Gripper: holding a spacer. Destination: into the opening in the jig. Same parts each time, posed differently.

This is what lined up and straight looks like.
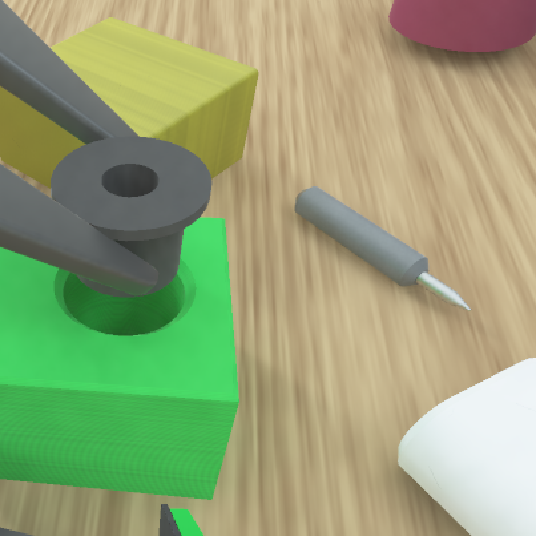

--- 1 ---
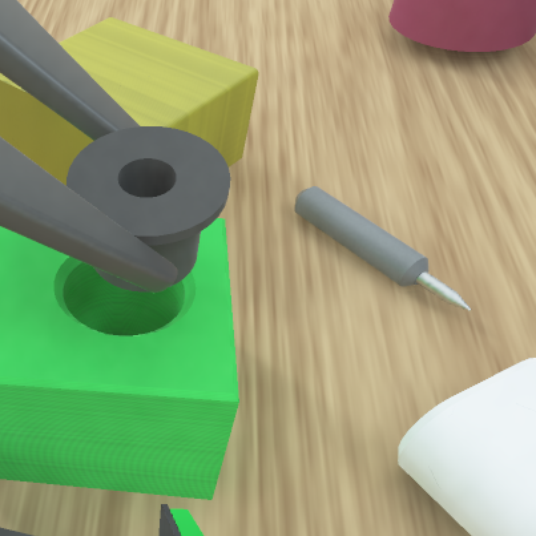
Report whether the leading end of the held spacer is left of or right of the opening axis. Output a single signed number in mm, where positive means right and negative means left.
3.0

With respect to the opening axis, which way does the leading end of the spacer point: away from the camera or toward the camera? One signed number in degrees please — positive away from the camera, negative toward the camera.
7

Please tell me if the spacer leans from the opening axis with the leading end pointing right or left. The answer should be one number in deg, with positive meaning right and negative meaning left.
1
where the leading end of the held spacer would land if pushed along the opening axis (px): (140, 278)

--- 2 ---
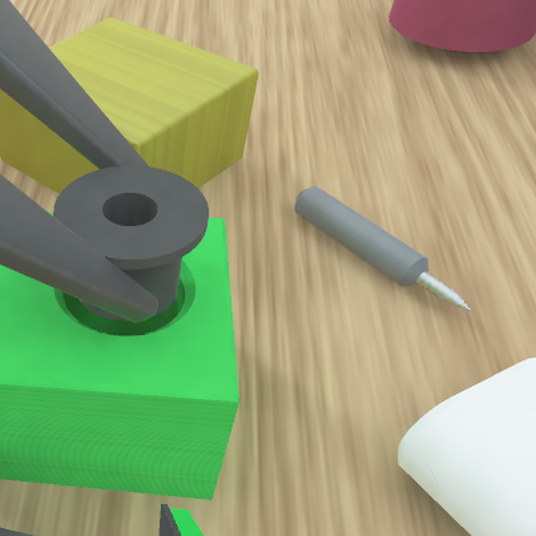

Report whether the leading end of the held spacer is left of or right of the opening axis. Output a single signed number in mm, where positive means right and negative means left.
0.4

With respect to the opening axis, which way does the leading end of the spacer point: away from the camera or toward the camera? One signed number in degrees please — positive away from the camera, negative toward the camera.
0

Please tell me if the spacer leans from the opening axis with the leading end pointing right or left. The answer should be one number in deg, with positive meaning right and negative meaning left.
0
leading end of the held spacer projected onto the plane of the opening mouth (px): (125, 285)

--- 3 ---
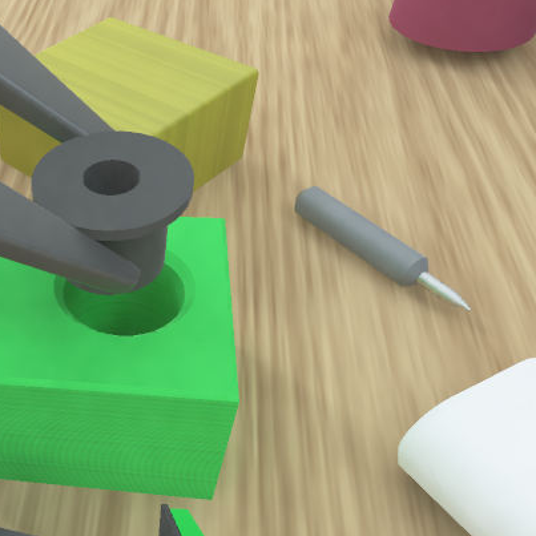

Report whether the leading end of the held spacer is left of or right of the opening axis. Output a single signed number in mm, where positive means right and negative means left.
-2.6

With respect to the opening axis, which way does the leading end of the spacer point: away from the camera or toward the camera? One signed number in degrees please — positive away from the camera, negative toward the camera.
2

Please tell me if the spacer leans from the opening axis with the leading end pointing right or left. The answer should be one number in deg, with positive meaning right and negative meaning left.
1
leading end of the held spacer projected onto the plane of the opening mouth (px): (109, 286)

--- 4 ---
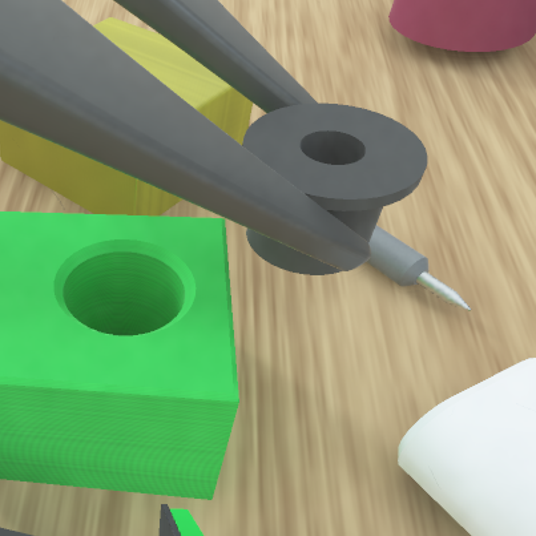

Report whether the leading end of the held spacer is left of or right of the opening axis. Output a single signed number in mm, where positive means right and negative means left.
28.8

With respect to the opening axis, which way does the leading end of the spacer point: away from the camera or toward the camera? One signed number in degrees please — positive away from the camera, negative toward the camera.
0

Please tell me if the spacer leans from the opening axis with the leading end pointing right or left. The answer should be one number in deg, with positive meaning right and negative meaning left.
0
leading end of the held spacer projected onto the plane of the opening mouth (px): (290, 286)
